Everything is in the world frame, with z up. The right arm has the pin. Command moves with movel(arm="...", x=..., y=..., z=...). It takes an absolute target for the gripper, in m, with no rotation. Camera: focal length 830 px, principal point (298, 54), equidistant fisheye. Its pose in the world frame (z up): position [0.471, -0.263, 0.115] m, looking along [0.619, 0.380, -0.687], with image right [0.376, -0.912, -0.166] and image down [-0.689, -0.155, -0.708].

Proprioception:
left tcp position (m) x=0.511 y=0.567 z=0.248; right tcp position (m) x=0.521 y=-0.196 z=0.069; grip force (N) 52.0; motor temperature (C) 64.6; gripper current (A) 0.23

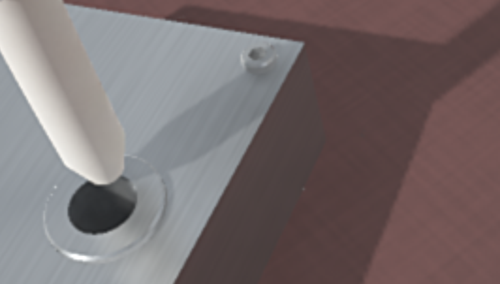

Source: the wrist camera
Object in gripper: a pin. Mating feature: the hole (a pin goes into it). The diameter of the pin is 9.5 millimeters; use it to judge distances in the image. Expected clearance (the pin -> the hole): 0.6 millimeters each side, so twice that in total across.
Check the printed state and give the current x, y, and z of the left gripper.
x=0.511 y=0.567 z=0.248

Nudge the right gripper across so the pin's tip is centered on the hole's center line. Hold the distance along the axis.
movel(arm="right", x=0.517, y=-0.197, z=0.069)
